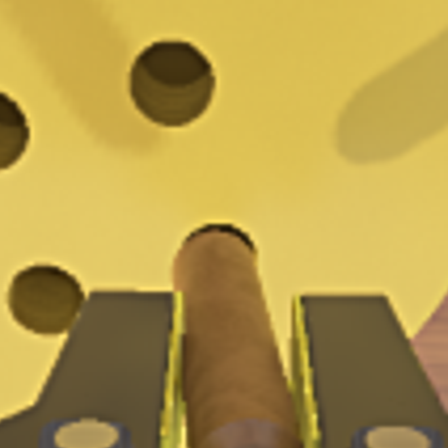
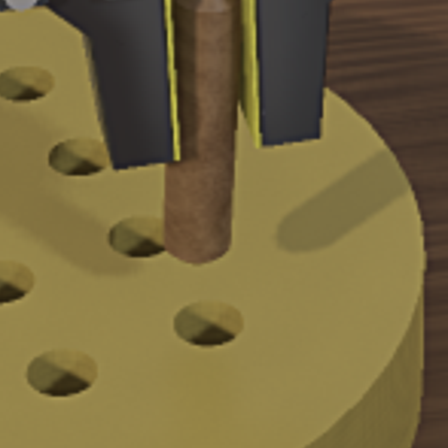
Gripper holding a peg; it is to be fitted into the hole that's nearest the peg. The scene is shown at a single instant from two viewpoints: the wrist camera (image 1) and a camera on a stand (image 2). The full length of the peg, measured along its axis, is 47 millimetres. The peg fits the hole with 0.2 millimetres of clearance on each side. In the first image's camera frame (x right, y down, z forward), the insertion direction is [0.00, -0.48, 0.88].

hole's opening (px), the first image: [218, 260]
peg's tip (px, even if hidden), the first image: [213, 266]
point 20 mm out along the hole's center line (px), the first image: [219, 326]
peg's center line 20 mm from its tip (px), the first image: [225, 338]
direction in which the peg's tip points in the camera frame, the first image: [-0.06, -0.48, 0.87]
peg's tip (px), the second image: [196, 249]
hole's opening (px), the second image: [208, 323]
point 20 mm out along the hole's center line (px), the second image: [204, 218]
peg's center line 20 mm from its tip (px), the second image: [201, 140]
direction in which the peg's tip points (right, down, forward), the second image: [-0.04, 0.86, 0.50]
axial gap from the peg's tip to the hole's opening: 11.3 mm
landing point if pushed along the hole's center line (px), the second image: [198, 308]
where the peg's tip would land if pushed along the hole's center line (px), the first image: [212, 233]

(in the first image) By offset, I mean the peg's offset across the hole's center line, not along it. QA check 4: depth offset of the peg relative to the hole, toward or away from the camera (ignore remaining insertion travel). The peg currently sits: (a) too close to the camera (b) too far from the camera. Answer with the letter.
a

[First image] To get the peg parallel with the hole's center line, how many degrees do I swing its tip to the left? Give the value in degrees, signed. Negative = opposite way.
-4

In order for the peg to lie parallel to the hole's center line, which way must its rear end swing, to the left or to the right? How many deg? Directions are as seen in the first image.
4 deg left

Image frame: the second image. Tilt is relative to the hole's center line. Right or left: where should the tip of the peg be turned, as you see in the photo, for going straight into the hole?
right
